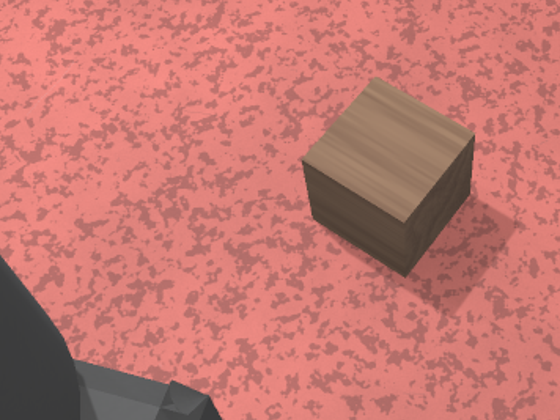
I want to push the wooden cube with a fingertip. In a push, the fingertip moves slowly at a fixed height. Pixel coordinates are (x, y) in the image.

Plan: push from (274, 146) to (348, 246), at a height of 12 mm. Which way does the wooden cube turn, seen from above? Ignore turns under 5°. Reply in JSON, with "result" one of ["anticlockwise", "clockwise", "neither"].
{"result": "anticlockwise"}
